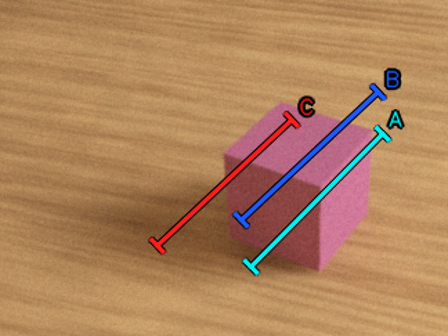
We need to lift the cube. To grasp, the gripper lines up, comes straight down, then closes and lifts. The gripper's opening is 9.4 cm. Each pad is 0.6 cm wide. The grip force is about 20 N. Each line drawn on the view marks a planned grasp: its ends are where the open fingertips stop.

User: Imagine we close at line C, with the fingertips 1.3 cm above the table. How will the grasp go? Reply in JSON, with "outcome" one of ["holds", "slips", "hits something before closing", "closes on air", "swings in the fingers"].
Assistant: {"outcome": "closes on air"}
